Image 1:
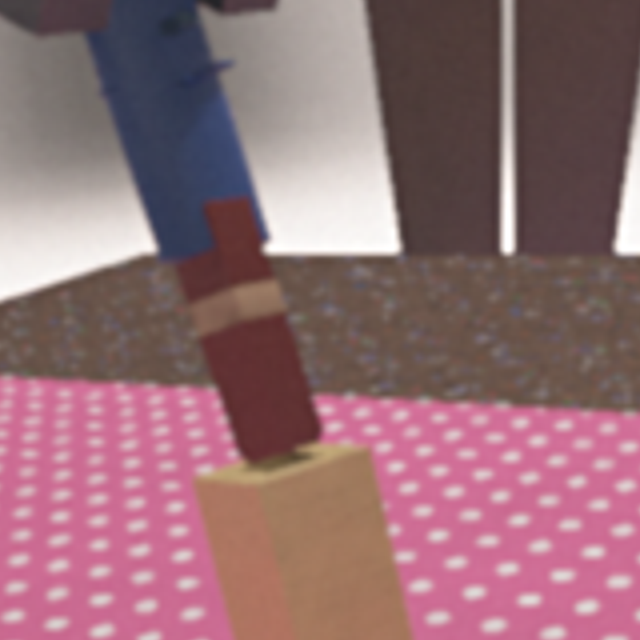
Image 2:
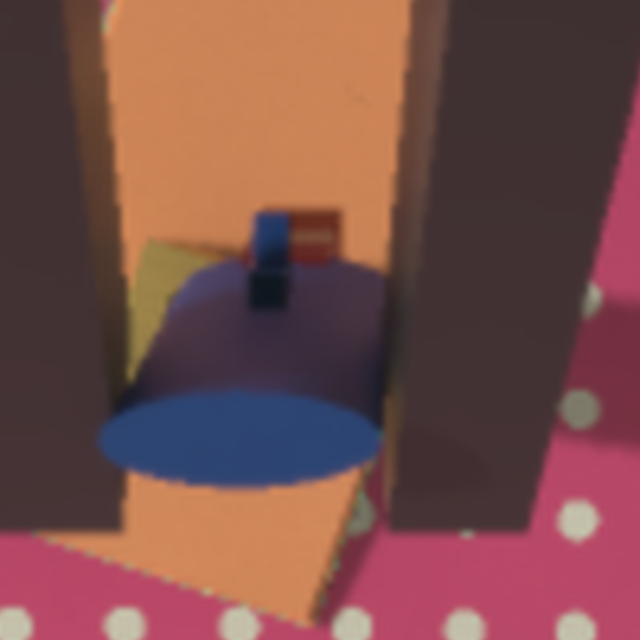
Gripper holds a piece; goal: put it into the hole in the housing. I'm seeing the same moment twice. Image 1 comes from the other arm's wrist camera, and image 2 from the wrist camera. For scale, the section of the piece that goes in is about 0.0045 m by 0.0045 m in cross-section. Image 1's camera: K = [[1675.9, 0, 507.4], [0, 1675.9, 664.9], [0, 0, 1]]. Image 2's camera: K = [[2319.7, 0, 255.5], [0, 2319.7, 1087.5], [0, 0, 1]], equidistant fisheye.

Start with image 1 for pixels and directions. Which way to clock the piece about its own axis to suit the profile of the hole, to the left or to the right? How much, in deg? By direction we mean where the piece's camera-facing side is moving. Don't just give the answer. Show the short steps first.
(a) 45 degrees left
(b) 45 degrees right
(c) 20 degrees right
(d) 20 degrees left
Across its leading end, its midline runs from [266, 460] to [304, 448]
Matched to the hole, that would run from [273, 457] to [297, 450]
So it's rolled about 20° to the right
Final answer: d

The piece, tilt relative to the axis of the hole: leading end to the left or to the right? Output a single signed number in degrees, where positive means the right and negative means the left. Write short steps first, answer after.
Leading end at [285, 454]
30 mm back along its center line: [143, 24]
If it were straight, that would be at [175, 3]
The difference has a component of 36.5 px to the left
At about 15.31 px/mm, that's 36.5 / 15.31 = 2.4 mm
Its rear end leans asin(2.4 / 30) = 5° that way, so its leading end points to the right
Final answer: 5

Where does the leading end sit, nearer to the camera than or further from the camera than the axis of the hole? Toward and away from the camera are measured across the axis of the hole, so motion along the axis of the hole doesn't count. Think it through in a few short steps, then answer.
Leading end at [285, 454], hole at [279, 462]
Gap along the axis ≈ 2.0 mm
Pushed straight in, it lands at [291, 481]
Its miss has a component of 21.4 px nearer to the camera
Scale that way ≈ 2.54 px/mm
Offset = 21.4 / 2.54 = 8.4 mm
Final answer: Nearer

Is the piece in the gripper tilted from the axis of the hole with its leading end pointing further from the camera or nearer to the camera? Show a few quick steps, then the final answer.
If it were straight, the piece would be seen about 80° from end-on
It's seen about 90° from end-on
Its rear end leans 90 - 80 = 10° further from the camera, so its leading end points nearer to the camera
Final answer: Nearer
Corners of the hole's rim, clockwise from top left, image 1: [234, 470], [290, 451], [325, 454], [268, 473]
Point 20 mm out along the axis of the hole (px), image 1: [213, 191]
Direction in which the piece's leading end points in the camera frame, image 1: [0.30, 0.94, 0.16]
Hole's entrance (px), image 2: [200, 344]
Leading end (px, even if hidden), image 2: [303, 243]
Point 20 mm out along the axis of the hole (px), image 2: [191, 361]
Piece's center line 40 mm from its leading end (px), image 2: [250, 407]
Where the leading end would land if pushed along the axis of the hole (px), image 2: [302, 243]
